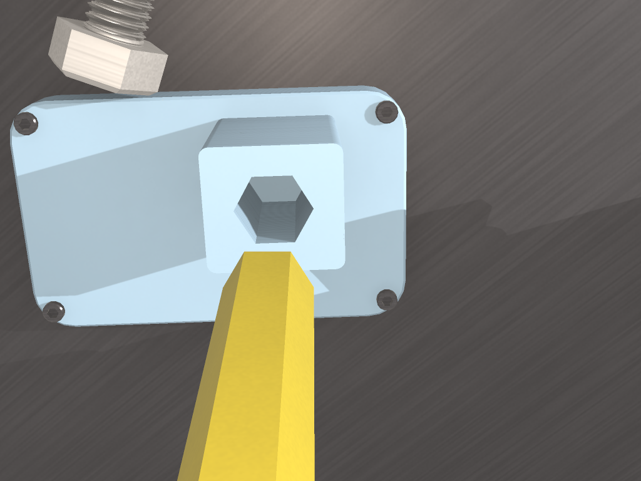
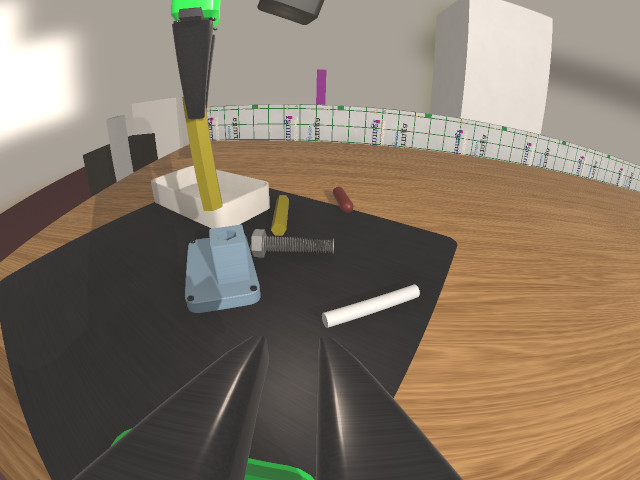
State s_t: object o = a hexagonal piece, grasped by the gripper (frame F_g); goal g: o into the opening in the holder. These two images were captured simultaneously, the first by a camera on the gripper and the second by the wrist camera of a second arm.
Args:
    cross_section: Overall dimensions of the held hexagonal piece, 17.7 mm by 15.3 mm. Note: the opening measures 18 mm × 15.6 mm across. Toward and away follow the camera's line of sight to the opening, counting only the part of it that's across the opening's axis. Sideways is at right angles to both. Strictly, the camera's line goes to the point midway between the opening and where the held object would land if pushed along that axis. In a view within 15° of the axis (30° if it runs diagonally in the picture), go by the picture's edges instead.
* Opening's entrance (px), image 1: (273, 210)
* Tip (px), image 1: (268, 287)
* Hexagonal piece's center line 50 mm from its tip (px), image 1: (249, 452)
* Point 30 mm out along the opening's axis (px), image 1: (268, 254)
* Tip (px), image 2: (213, 206)
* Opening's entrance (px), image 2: (226, 235)
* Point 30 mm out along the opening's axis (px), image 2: (222, 201)
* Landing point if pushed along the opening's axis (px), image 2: (217, 236)
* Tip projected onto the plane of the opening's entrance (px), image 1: (272, 243)

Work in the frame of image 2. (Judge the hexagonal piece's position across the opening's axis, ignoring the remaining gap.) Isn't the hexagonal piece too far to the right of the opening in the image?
No

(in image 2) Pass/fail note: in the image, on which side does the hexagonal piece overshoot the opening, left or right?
Left

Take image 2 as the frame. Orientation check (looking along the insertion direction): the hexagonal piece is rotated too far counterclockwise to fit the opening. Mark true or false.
False

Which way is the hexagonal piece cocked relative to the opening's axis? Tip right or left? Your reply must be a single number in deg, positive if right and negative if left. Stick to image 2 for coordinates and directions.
+4

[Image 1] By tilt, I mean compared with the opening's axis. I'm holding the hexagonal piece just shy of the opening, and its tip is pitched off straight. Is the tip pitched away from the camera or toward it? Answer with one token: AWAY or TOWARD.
TOWARD

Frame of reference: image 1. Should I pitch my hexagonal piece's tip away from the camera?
Yes.
